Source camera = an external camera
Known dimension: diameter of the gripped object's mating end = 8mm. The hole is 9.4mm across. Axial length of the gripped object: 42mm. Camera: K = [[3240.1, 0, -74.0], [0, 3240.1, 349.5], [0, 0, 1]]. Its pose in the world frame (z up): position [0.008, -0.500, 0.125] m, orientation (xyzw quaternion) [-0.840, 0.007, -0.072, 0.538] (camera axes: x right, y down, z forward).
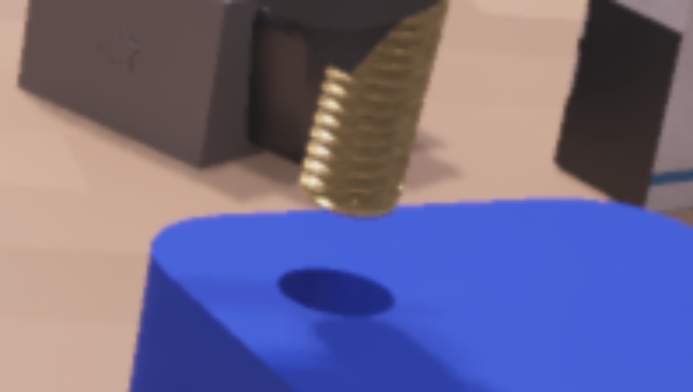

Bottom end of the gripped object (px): [347, 197]
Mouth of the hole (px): [336, 291]
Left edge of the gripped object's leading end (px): [299, 185]
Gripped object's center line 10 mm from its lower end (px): [377, 79]
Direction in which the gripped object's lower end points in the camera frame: [-0.16, 0.87, 0.47]
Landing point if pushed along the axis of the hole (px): [328, 305]
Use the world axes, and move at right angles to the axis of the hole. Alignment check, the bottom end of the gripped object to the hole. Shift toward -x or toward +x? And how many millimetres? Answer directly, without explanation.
1.2 mm +x
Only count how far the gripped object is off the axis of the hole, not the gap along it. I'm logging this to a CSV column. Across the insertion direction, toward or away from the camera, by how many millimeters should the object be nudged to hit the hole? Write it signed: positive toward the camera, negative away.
-3.1
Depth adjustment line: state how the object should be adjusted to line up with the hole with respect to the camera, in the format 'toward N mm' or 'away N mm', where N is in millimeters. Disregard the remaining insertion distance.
away 3.1 mm
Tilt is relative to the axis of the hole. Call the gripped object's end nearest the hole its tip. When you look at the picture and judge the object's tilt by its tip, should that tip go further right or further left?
The tip should go further right.
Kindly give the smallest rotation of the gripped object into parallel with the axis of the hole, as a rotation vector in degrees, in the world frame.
[-4, -2, 0]
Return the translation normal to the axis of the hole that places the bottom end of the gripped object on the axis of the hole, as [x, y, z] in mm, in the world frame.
[1.2, 2.9, 0.0]
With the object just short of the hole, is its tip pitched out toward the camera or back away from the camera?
Back away from the camera
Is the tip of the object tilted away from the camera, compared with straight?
Yes
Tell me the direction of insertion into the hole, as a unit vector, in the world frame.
[0.00, 0.00, -1.00]
